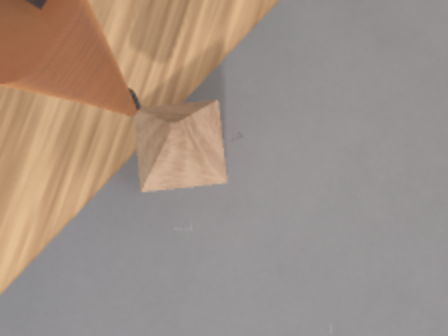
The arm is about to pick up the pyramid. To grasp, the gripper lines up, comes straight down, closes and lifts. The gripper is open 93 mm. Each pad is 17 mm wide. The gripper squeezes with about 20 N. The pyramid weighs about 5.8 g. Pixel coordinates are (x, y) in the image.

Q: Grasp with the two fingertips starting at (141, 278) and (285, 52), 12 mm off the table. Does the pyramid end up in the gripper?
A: No
